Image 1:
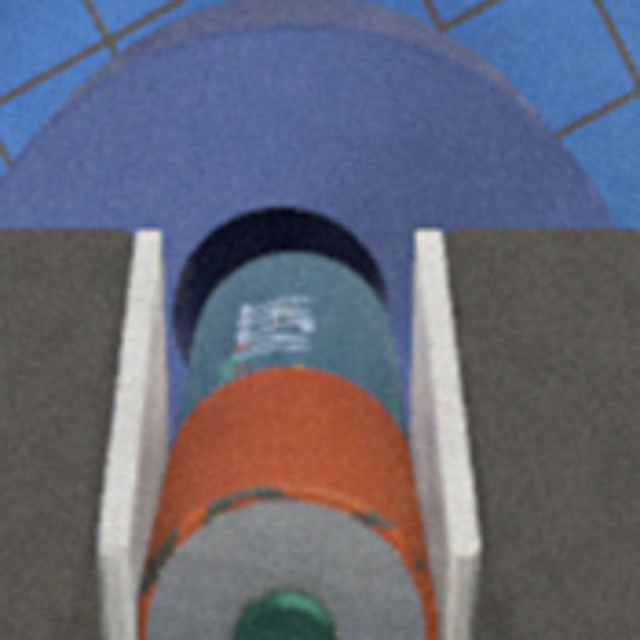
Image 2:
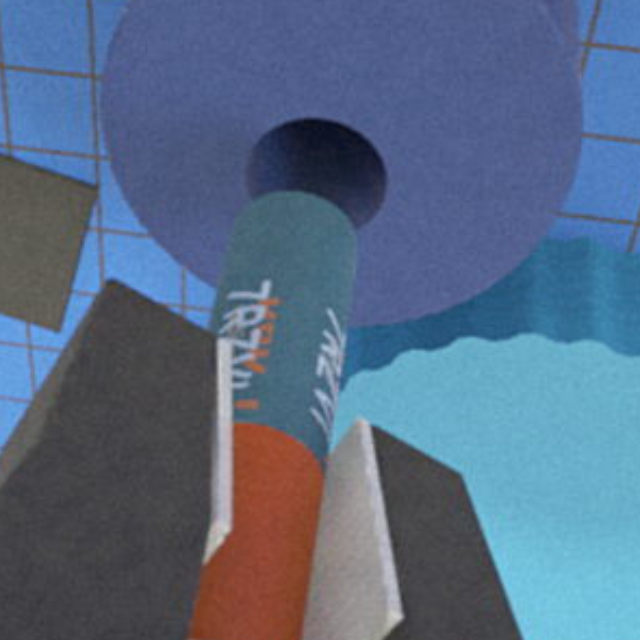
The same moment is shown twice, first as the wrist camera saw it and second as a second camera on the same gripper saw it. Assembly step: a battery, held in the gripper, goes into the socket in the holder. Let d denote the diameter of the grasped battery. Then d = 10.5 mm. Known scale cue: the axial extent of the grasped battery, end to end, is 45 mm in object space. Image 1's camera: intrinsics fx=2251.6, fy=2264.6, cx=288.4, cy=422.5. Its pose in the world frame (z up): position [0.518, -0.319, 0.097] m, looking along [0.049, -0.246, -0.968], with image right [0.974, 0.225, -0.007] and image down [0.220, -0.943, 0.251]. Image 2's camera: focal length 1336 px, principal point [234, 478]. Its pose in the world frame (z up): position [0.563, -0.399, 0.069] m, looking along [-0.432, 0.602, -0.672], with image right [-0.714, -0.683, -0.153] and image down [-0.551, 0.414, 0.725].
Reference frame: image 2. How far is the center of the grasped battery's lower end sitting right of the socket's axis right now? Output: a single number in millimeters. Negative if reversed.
-1

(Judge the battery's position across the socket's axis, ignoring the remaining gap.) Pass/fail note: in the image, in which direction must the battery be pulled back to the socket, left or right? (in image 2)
Right

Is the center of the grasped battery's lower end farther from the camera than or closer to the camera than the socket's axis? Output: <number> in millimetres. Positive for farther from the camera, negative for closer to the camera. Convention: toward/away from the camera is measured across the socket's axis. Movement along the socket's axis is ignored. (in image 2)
0
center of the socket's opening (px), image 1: [281, 314]
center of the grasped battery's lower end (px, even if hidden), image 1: [294, 350]
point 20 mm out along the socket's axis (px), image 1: [276, 399]
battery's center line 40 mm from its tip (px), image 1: [286, 597]
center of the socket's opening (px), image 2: [315, 180]
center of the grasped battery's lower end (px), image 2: [294, 242]
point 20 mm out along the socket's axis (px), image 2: [286, 331]
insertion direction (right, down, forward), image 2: [0.15, -0.73, 0.67]
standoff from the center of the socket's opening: 9 mm
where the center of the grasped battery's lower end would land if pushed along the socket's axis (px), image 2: [308, 176]
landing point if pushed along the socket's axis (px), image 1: [295, 314]
